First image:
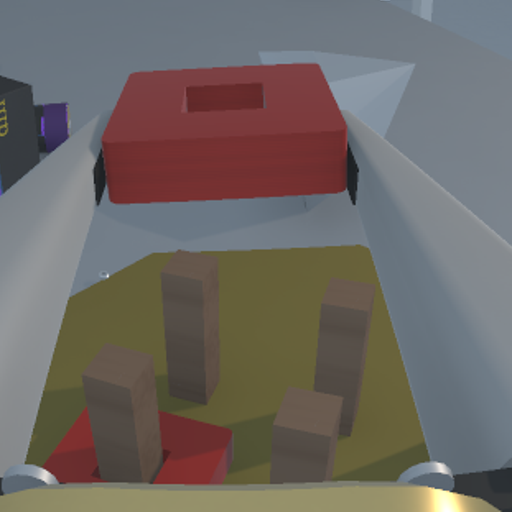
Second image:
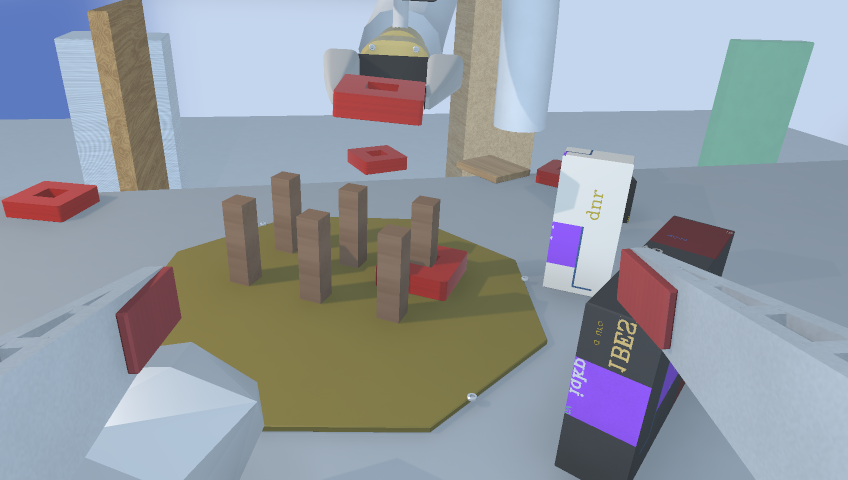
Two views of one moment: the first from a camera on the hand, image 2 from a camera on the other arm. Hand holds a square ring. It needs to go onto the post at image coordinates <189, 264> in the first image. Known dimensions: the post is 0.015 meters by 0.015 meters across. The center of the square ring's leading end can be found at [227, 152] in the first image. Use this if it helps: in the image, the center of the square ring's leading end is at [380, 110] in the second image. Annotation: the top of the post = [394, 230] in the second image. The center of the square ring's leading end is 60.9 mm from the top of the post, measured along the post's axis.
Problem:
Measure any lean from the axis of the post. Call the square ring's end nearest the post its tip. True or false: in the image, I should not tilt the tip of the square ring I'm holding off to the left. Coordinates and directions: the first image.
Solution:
False
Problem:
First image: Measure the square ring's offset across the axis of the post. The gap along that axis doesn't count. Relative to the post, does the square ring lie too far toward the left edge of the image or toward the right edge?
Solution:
It lies too far toward the right edge.
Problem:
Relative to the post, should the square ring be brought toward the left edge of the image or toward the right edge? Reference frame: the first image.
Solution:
It should be brought toward the left edge.
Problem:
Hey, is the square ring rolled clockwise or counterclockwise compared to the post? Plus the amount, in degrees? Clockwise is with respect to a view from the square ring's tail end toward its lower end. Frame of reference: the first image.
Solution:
Counterclockwise, 19.4 degrees
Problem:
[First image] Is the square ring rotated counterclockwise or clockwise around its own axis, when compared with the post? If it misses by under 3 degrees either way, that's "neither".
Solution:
Counterclockwise
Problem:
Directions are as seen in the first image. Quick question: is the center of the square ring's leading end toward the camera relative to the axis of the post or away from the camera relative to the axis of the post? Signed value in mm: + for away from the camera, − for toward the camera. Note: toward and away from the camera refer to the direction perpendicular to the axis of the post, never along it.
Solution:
-42
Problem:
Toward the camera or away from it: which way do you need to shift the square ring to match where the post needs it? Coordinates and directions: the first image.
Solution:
Away
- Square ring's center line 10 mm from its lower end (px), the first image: [224, 114]
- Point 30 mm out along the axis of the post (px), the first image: [187, 186]
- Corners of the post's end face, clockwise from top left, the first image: [177, 249], [218, 257], [202, 280], [160, 271]
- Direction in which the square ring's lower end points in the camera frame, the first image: [0.05, 0.94, 0.34]
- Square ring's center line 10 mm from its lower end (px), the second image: [381, 93]
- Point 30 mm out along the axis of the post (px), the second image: [396, 182]
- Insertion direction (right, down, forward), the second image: [-0.05, 0.90, 0.42]
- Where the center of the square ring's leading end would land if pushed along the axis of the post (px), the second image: [379, 203]
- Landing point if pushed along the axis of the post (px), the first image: [228, 344]
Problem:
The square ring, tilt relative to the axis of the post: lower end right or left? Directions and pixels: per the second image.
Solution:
Left
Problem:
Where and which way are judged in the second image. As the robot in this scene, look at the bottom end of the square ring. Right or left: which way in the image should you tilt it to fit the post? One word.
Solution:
right
